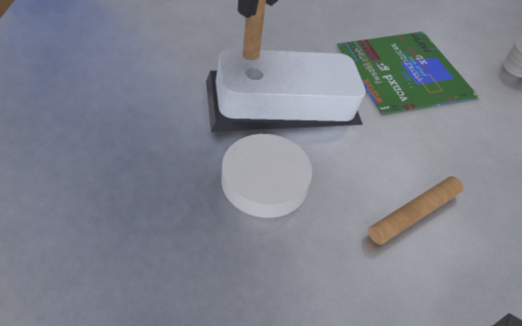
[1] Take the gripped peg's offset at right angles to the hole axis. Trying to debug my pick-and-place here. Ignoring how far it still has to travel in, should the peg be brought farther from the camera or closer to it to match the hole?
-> Closer
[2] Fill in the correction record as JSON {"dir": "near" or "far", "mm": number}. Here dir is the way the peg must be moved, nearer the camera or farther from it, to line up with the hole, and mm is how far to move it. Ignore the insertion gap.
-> {"dir": "near", "mm": 6.3}
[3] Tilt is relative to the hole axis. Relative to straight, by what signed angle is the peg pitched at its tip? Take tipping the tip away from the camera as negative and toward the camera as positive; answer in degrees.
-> +15.2°
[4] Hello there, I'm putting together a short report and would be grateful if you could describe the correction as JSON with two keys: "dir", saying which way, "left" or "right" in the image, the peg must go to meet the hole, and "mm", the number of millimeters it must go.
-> {"dir": "right", "mm": 3.7}
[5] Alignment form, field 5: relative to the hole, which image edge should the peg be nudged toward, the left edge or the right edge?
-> Right edge
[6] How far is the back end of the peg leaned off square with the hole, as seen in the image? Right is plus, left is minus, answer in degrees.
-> -6.2°
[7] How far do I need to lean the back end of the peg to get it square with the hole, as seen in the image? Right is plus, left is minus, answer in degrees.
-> 6.2°
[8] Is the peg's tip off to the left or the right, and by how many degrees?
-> The right, 6.2°
